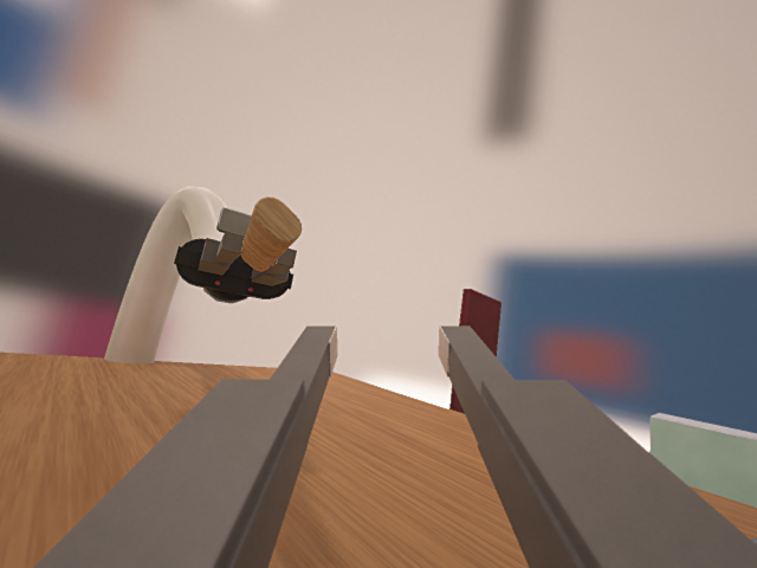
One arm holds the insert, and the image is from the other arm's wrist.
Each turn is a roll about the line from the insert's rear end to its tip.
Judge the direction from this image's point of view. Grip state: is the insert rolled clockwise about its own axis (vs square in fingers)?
yes
